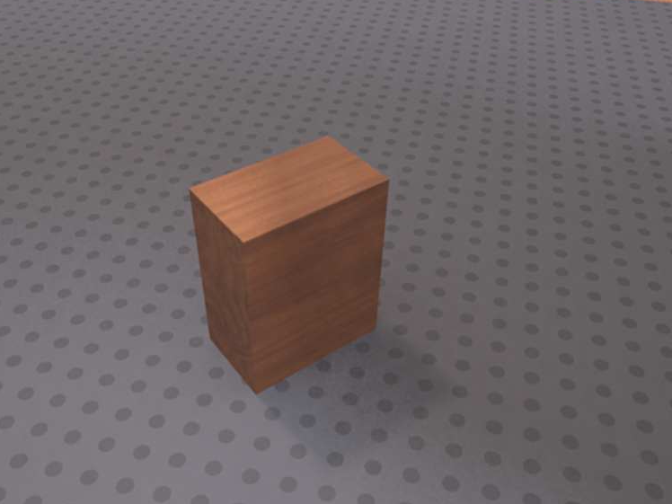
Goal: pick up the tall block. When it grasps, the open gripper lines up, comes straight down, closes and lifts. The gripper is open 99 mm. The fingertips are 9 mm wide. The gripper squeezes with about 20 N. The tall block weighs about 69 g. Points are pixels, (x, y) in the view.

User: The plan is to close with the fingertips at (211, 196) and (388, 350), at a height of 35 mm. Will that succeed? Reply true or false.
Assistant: true
